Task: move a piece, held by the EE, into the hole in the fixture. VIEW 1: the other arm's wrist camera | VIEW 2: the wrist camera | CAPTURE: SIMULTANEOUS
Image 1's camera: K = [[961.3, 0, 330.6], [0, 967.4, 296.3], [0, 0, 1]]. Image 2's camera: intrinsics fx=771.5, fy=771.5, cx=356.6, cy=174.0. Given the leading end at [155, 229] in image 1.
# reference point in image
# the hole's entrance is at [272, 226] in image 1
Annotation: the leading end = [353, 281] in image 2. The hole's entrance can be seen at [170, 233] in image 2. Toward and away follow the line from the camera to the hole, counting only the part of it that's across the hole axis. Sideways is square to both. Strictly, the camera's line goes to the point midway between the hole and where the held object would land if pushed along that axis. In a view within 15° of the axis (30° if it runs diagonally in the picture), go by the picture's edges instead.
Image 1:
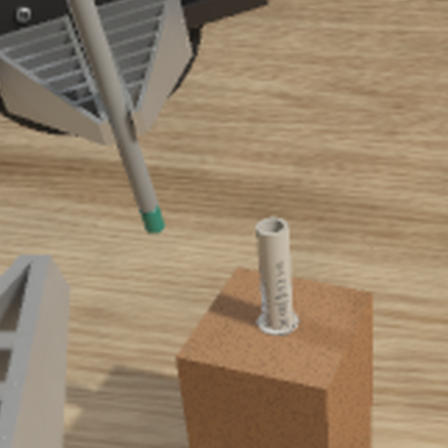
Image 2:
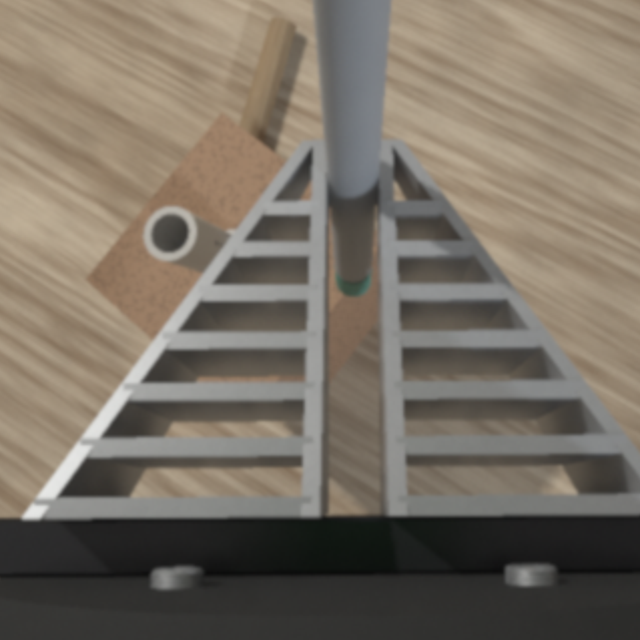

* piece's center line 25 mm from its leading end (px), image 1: [138, 176]
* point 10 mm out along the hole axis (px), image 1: [270, 202]
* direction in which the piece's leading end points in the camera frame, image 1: [0.09, 0.64, 0.76]
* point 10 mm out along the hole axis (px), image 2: [150, 225]
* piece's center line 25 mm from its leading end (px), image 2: [353, 240]
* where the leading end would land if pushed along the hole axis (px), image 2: [354, 282]
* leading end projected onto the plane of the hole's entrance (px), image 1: [156, 233]
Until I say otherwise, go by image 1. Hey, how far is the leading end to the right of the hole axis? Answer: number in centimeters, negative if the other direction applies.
-4.1
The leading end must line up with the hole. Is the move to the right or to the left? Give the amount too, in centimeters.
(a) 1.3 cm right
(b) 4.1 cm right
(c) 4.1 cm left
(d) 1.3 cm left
b
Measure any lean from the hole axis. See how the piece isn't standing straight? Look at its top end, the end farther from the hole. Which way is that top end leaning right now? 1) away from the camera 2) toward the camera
2
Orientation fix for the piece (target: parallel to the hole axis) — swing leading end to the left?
yes
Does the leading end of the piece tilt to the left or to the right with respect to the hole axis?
right
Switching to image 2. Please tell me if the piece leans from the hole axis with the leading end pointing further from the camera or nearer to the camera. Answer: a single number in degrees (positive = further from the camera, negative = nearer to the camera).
3
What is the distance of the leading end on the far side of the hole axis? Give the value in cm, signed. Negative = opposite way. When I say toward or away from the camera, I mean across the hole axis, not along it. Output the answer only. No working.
-4.0
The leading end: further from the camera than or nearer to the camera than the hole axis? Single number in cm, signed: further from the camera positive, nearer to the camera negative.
-4.0
